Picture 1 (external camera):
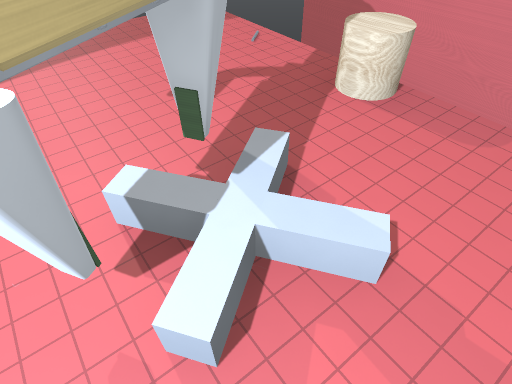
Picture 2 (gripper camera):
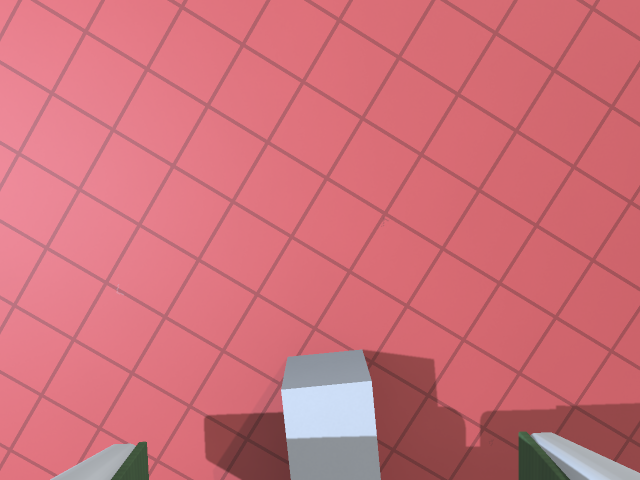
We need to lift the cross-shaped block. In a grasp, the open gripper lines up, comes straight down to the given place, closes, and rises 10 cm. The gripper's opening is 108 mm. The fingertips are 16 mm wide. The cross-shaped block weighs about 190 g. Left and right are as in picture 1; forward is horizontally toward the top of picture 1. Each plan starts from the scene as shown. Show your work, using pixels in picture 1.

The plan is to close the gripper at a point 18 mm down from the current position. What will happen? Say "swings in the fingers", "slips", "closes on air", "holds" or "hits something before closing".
Open fingertips: (101, 278) and (196, 159)
Their height above the table: 8 mm
Way in: clear.
The fingers overlap it by 21 mm from their tips.
Width at the pads: 26 mm
Once gripped, the pads press on it head-on.
Weight: about 190 g
Center of mass: (240, 219), 57 mm horizontally from the middle of where it's gripped
The pads can hold that.
Answer: holds

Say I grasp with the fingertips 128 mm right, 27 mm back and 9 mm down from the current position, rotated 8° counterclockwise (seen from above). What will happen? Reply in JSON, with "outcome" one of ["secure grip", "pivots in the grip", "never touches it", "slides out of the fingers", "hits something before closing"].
Open fingertips: (373, 324) and (368, 170)
Their height above the table: 17 mm
Way in: clear.
The fingers overlap it by 12 mm from their tips.
Width at the pads: 25 mm
Once gripped, the pads press on it head-on.
Weight: about 190 g
Center of mass: (240, 219), 76 mm horizontally from the middle of where it's gripped
The pads can hold that.
Answer: {"outcome": "secure grip"}

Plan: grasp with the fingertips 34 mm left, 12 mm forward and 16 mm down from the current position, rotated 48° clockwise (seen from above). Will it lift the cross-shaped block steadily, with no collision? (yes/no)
Open fingertips: (19, 216) and (189, 173)
Their height above the table: 10 mm
Way in: clear.
The fingers overlap it by 19 mm from their tips.
They only catch its edge, so the first finger pushes it aside.
Answer: no

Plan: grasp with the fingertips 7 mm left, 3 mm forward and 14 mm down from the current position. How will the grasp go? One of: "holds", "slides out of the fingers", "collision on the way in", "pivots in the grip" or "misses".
Open fingertips: (87, 269) and (187, 153)
Their height above the table: 12 mm
Way in: clear.
The fingers overlap it by 17 mm from their tips.
Width at the pads: 26 mm
Once gripped, the pads press on it head-on.
Weight: about 190 g
Center of mass: (240, 219), 64 mm horizontally from the middle of where it's gripped
The pads can hold that.
Answer: holds

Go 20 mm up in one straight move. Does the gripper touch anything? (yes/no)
Path of the gripper's tip: (150, 188) to (142, 162)
Height above the table: 26 mm to 46 mm
Nothing is in the way.
Answer: no
